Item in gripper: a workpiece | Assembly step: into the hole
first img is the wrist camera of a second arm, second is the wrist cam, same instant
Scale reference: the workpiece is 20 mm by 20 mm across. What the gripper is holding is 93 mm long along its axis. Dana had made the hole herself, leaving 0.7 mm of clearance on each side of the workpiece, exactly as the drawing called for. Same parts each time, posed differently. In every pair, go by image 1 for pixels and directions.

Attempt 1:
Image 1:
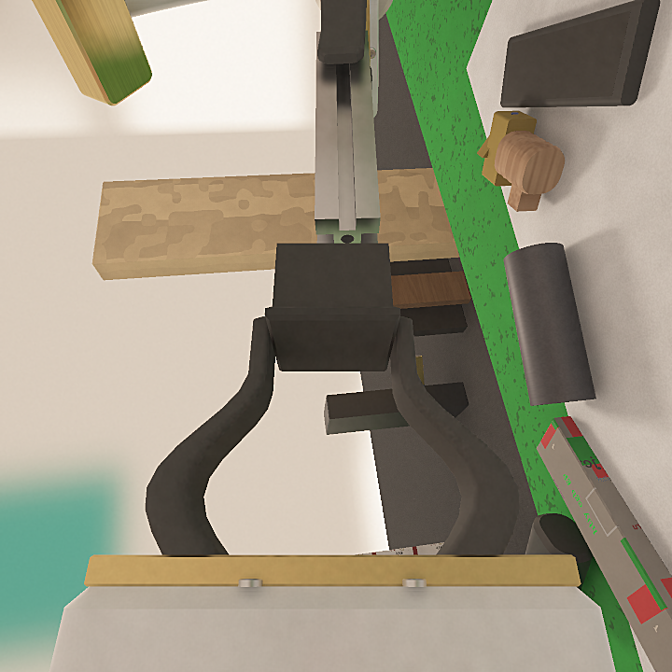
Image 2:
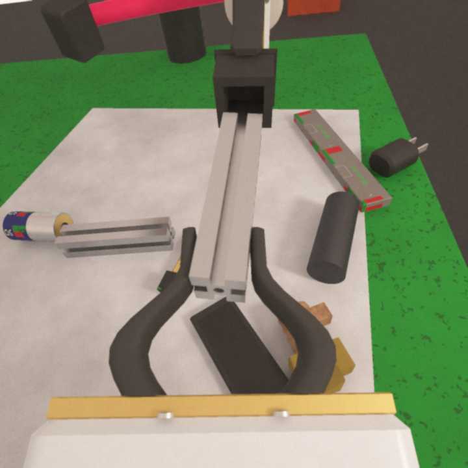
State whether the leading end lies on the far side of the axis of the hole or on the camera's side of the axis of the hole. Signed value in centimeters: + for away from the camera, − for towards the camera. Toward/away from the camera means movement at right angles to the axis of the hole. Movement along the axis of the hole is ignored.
+0.02
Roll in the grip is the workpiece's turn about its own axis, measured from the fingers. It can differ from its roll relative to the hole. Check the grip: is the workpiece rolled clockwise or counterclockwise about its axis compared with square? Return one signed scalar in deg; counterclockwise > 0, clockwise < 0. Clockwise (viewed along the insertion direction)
+3.1
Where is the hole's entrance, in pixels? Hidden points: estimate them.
(332, 276)
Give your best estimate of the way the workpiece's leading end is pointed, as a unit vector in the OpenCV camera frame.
[0.01, 0.90, -0.43]

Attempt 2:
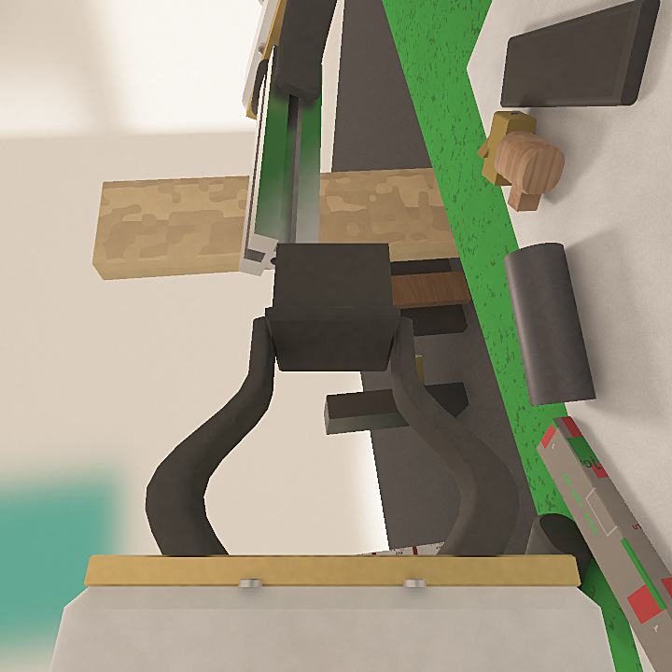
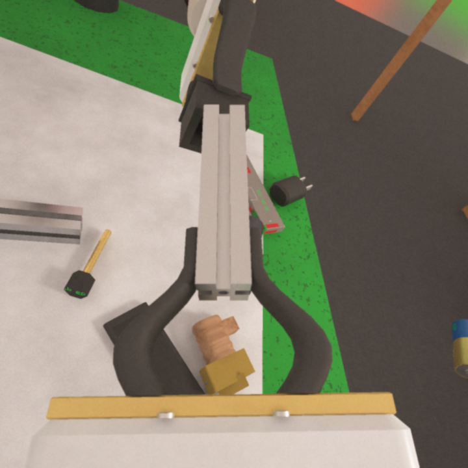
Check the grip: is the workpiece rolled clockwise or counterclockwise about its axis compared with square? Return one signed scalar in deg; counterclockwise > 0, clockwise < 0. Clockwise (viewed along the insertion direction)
0.0
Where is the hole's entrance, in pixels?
(332, 276)
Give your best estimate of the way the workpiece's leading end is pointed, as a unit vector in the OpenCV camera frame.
[0.00, 0.89, -0.46]
